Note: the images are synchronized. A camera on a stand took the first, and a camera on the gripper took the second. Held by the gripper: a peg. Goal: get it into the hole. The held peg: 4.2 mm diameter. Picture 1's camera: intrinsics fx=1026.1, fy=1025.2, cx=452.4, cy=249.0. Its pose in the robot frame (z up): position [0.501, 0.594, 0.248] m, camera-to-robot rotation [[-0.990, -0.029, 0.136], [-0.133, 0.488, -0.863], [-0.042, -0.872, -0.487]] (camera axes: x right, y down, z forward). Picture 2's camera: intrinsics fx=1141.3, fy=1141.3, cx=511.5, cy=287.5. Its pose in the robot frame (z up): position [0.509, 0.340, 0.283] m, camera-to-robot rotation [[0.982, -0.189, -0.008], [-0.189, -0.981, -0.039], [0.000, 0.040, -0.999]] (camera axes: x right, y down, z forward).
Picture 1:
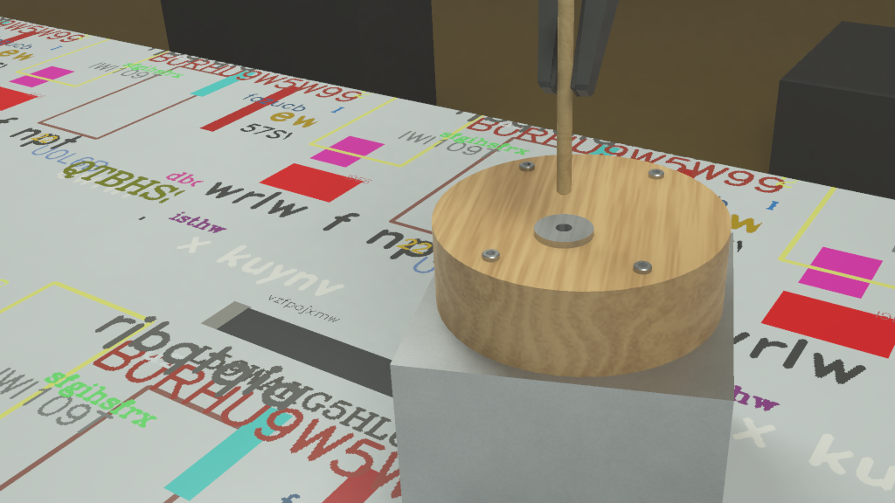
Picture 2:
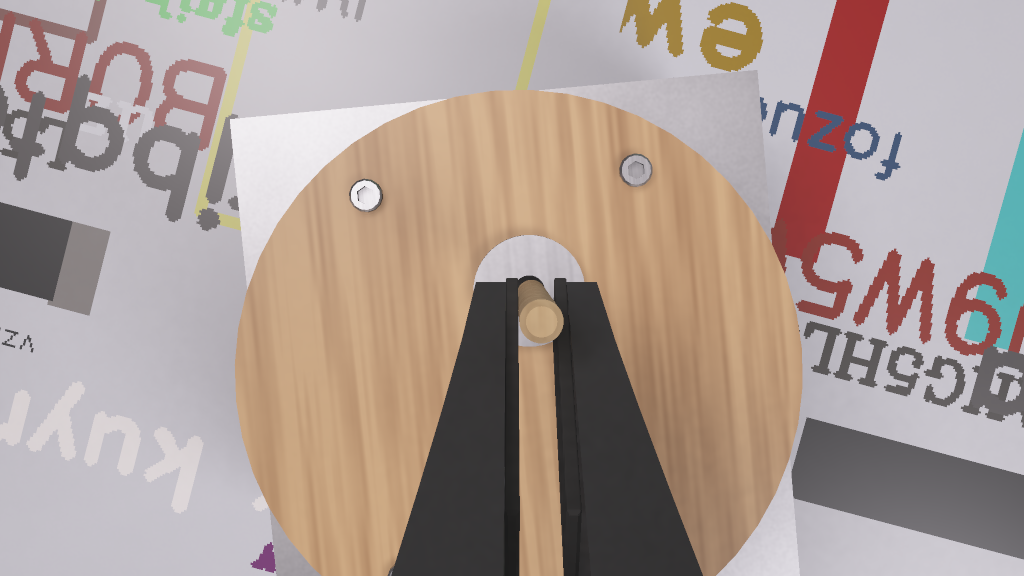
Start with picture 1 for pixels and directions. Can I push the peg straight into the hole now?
Yes. It's lined up and straight, so guide it straight in.
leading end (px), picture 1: [563, 192]
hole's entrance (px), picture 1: [563, 227]
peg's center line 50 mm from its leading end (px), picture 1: [565, 18]
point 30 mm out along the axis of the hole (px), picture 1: [565, 130]
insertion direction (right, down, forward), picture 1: [0.04, 0.87, 0.49]
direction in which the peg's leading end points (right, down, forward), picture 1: [0.04, 0.87, 0.49]
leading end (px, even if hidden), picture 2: [531, 294]
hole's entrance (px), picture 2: [529, 291]
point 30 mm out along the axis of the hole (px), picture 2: [532, 301]
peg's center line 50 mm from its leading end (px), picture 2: [539, 317]
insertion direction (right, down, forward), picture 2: [0.00, -0.04, 1.00]
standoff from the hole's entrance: 11.1 mm
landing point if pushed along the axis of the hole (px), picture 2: [530, 291]
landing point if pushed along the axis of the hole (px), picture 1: [563, 227]
